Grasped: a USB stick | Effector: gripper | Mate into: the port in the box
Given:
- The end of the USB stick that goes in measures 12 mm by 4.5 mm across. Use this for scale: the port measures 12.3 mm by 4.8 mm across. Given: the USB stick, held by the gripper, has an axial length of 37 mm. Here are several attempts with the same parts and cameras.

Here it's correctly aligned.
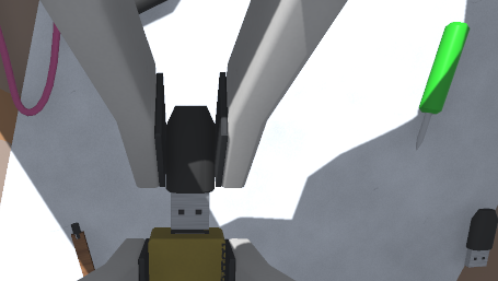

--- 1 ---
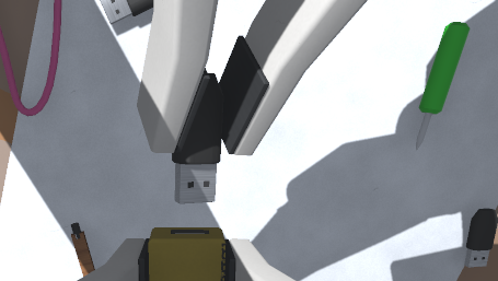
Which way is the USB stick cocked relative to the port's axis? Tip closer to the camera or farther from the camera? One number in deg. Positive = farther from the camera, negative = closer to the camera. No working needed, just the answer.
-1.2

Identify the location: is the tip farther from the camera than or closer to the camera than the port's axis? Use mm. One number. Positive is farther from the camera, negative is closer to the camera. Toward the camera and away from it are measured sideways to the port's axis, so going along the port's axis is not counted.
-0.8

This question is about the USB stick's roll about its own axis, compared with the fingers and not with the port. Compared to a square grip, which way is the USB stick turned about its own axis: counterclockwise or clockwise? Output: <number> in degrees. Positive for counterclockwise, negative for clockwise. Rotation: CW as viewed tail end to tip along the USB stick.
0.3

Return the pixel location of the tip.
[194, 201]

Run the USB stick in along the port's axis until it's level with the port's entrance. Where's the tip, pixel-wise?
[194, 232]

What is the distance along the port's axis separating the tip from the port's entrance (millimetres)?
10.0

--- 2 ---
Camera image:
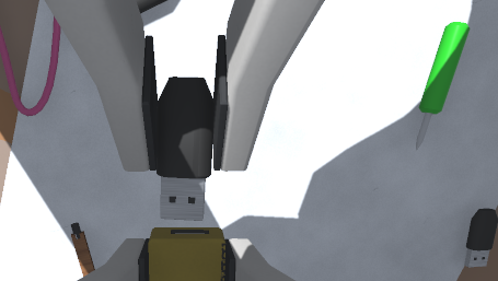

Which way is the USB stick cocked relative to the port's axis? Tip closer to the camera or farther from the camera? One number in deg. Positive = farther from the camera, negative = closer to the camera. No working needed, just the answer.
-0.6

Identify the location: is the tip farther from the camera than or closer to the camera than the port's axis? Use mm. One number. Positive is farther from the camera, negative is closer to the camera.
-15.1

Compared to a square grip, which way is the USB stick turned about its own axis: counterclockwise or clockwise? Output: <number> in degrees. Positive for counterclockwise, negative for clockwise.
-5.1

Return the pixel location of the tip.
[182, 218]

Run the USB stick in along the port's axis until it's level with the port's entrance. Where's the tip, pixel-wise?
[182, 246]

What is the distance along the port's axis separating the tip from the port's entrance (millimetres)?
8.3

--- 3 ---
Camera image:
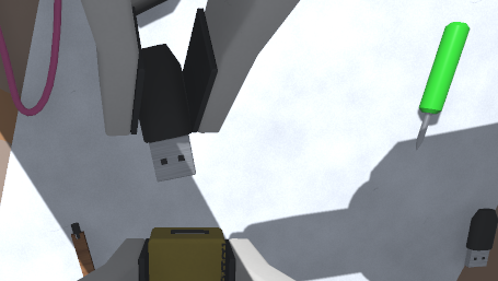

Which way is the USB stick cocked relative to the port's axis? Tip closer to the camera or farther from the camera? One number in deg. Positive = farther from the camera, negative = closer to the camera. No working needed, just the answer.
0.2

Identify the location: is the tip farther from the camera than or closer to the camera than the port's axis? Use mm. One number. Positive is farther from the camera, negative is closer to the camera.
0.1

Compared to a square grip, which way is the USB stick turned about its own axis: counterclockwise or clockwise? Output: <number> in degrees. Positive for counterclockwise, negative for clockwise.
-15.6

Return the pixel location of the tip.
[176, 177]

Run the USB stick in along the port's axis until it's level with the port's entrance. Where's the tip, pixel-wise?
[176, 231]

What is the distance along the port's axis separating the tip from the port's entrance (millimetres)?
17.5

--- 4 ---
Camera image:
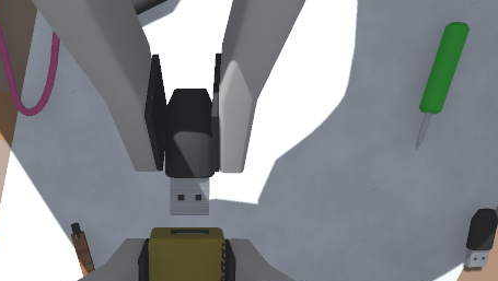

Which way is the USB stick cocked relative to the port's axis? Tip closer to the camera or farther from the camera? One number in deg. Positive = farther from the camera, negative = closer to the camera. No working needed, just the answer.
0.0

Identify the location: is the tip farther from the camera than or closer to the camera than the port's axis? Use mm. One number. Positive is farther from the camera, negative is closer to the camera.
0.1

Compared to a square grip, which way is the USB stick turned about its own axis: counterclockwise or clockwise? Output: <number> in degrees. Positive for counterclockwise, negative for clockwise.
5.9

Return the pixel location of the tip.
[189, 213]

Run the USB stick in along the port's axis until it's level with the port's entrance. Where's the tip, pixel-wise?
[189, 231]

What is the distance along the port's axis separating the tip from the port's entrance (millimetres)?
5.9

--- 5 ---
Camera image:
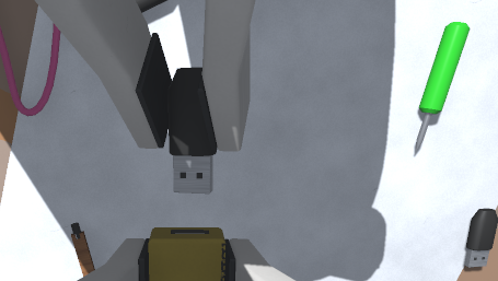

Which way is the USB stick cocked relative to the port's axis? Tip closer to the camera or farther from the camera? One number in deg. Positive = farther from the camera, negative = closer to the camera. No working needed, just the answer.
0.1

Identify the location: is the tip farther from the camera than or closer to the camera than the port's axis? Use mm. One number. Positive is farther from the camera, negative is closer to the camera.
5.8

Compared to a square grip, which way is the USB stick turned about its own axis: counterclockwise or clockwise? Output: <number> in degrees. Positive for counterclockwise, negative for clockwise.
0.0

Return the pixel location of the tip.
[193, 192]

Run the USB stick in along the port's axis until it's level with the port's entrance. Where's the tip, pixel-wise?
[192, 227]

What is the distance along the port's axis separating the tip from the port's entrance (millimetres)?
11.7
